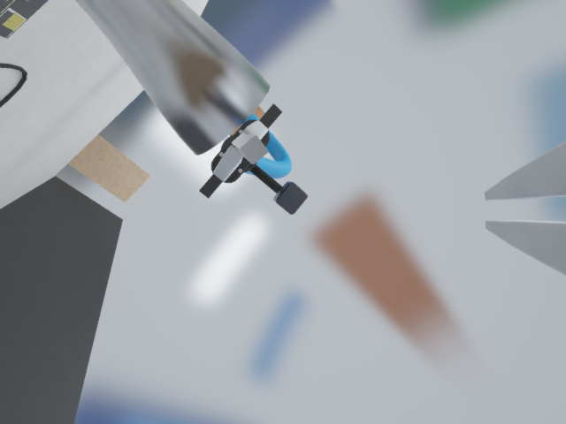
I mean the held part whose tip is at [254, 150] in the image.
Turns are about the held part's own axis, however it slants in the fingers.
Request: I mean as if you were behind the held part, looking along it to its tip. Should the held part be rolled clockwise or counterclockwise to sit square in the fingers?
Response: Clockwise
